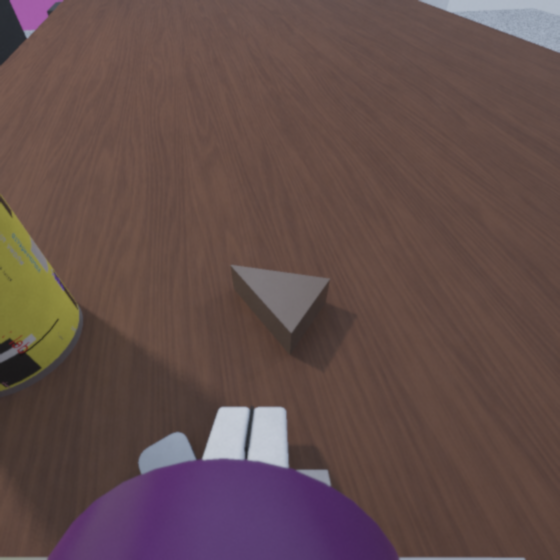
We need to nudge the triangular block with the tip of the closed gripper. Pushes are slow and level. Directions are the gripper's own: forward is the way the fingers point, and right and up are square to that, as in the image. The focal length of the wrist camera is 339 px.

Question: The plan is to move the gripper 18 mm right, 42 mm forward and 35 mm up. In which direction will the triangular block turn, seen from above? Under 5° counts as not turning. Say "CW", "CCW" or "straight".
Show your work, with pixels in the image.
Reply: The push goes from (252, 429) to (292, 321).
In the image, it goes mostly up.
The center of mass is at (282, 302).
The push's line passes right of the center of mass.
Pushing up, right of the center of mass, turns it counterclockwise.
Answer: CCW

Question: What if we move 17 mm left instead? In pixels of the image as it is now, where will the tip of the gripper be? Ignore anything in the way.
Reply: (210, 429)

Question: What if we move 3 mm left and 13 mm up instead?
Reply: (245, 400)
